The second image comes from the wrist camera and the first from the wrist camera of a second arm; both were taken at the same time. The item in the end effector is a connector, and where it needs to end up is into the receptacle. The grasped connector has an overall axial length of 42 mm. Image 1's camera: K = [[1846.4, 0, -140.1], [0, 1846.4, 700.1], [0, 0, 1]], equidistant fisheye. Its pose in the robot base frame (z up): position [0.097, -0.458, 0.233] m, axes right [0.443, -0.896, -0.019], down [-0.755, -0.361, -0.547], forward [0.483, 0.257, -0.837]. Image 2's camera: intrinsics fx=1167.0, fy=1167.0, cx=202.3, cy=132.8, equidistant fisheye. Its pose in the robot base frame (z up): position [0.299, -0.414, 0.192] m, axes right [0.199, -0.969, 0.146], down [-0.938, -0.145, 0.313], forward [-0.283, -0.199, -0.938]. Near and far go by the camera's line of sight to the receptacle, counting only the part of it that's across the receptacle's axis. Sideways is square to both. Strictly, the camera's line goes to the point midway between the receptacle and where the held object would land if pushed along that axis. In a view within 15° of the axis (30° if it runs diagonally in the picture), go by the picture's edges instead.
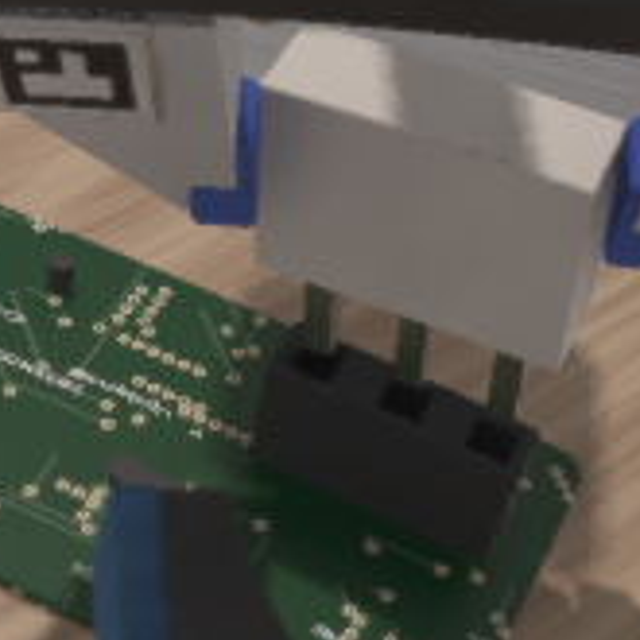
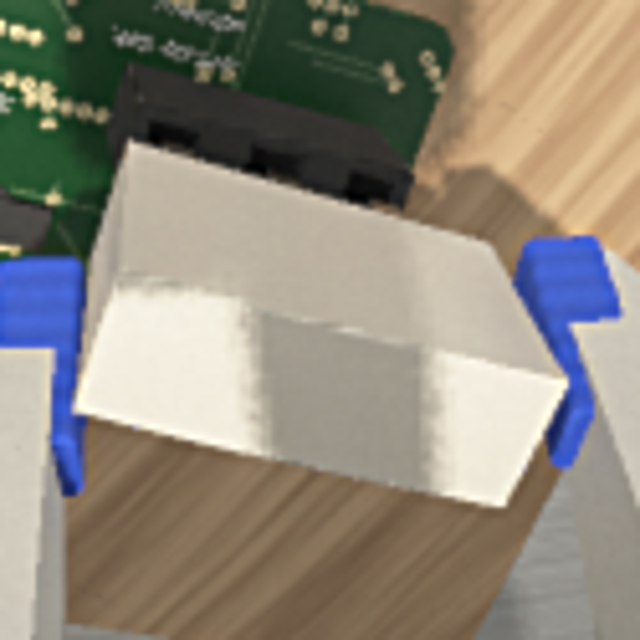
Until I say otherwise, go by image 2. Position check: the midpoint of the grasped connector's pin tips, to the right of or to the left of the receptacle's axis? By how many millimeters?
0.0 mm
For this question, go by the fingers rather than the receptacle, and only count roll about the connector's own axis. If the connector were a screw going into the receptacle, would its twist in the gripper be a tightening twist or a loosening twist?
It would be a tightening twist of 19 degrees.
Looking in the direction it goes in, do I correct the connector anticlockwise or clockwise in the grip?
anticlockwise
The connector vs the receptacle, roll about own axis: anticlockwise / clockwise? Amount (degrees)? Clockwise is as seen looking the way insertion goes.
0°
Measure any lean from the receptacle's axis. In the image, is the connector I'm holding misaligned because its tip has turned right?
Yes
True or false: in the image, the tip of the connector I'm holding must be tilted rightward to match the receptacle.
False
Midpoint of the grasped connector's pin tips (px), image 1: (411, 374)
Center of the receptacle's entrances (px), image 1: (405, 396)
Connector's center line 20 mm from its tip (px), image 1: (427, 253)
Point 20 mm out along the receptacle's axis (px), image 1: (439, 278)
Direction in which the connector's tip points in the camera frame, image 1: [0.13, 0.54, 0.83]
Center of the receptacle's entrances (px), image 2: (270, 177)
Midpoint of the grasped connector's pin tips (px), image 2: (277, 190)
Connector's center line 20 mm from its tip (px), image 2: (297, 272)
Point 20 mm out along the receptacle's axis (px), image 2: (312, 249)
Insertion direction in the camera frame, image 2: [-0.15, -0.31, 0.94]
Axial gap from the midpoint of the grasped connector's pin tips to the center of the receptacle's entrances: 3.9 mm
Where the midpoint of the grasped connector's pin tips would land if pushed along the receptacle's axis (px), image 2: (270, 177)
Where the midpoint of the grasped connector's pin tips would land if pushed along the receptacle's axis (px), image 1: (404, 396)
